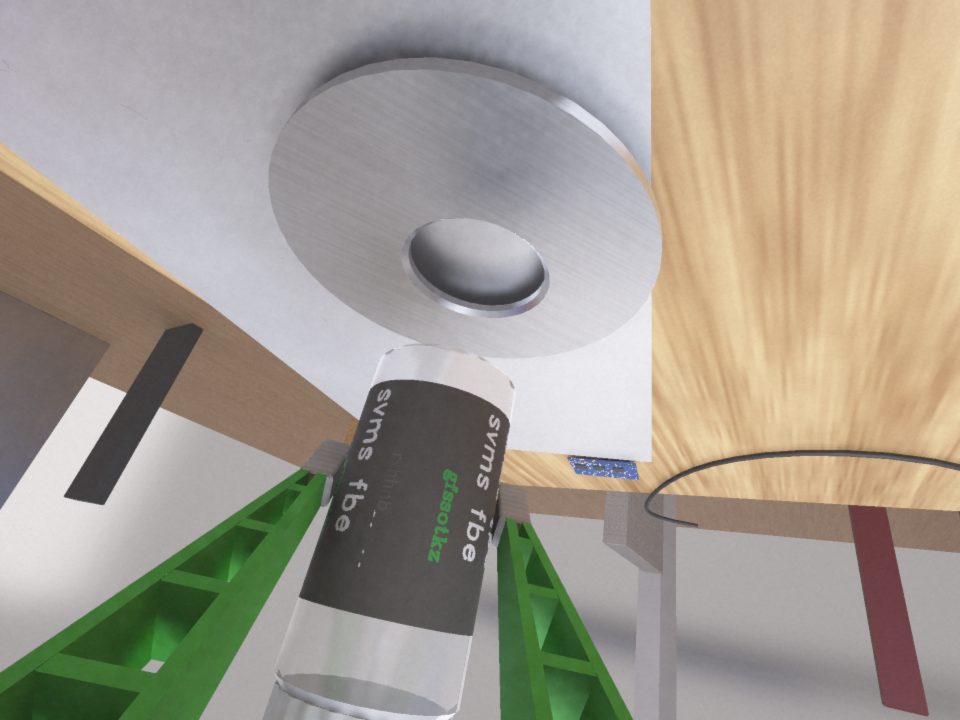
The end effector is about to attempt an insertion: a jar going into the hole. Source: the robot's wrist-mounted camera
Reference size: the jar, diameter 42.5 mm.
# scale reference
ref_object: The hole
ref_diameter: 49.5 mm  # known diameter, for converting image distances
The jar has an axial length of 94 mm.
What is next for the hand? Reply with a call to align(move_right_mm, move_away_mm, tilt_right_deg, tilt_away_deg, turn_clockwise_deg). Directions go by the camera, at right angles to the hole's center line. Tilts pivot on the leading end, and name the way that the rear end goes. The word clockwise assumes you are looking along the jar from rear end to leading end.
align(-0.1, 2.9, 0, 0, 0)
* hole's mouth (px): [474, 274]
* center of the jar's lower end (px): [448, 376]
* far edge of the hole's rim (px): [465, 311]
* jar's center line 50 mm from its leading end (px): [404, 547]
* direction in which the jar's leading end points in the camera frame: [0.20, -0.86, 0.46]
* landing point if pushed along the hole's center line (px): [476, 269]
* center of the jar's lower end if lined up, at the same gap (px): [447, 380]
